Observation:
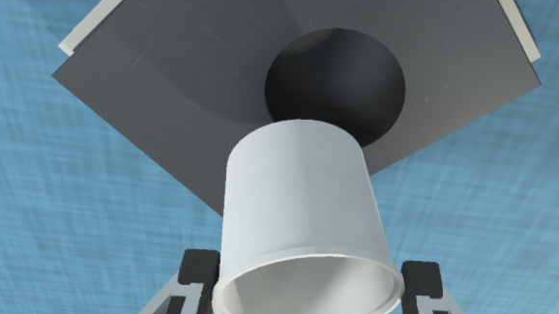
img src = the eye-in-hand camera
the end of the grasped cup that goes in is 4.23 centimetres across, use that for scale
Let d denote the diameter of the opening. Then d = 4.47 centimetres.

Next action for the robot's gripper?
Tilt the grasped cup's tail end 8° left and 11° closer to the camera, pivoting on its leading end. Shift the grasped cup 10.8 mm right and 14.7 mm closer to the camera. Then guide it straight in.
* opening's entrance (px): [334, 96]
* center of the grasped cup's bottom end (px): [295, 169]
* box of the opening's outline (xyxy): [264, 28, 405, 153]
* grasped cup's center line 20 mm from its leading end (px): [301, 222]
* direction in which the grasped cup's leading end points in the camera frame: [-0.08, -0.82, 0.57]
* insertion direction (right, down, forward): [0.05, -0.70, 0.72]
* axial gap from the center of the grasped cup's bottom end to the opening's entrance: 19.2 mm
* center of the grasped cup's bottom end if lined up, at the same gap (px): [333, 131]
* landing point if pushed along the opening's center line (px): [299, 133]
